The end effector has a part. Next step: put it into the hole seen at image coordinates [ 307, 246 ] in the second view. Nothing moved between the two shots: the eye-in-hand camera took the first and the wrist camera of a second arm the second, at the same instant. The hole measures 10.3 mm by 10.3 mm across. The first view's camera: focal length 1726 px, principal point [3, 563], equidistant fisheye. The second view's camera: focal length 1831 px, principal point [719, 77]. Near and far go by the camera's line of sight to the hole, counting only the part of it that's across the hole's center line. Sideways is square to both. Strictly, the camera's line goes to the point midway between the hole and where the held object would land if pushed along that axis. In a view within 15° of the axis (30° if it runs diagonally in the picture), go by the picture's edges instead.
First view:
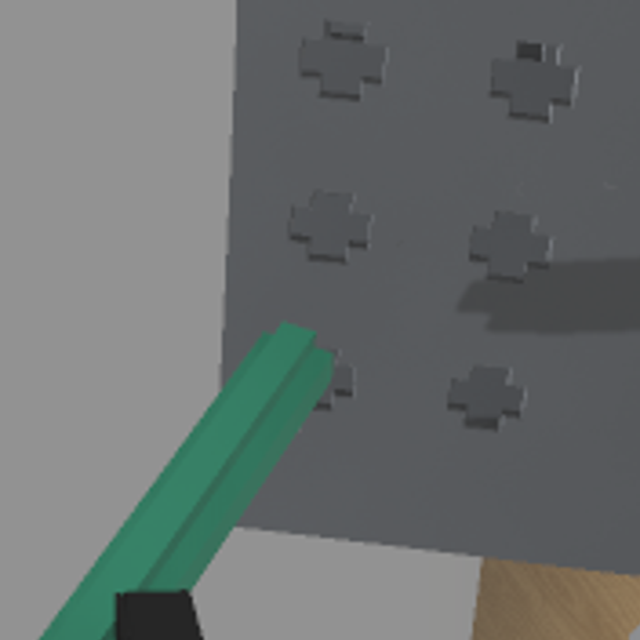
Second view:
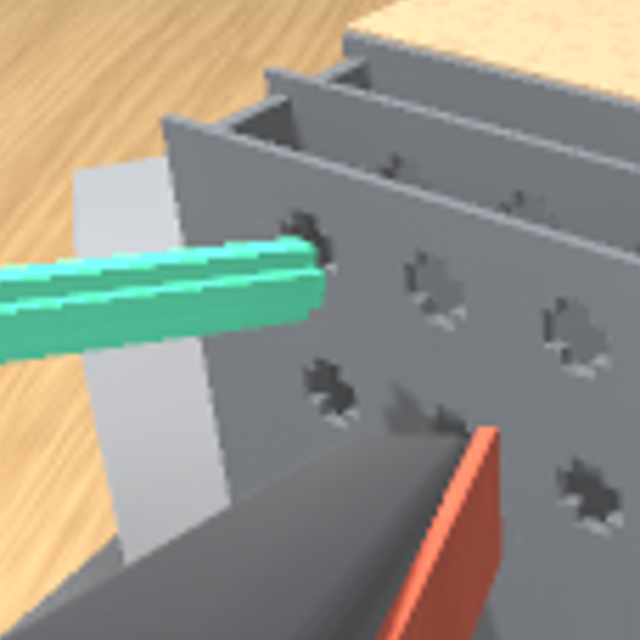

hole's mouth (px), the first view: [317, 378]
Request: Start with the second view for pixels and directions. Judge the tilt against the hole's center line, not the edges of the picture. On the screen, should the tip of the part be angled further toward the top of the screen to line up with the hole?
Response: Yes
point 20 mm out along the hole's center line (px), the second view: [194, 309]
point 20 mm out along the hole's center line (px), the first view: [305, 464]
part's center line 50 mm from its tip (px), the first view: [120, 609]
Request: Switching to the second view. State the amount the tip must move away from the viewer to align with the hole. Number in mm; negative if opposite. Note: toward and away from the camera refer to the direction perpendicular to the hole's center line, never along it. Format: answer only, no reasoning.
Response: 10
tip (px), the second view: [305, 278]
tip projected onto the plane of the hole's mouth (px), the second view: [357, 248]
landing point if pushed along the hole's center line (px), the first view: [305, 315]
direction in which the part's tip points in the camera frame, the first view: [0.51, -0.65, 0.56]
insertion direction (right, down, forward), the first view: [0.22, -0.63, 0.74]
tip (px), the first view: [299, 353]
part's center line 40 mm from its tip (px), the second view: [19, 313]
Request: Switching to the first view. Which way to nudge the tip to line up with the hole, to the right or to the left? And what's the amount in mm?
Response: right, 3 mm
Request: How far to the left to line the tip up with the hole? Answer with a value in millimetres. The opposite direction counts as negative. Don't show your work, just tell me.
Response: -3
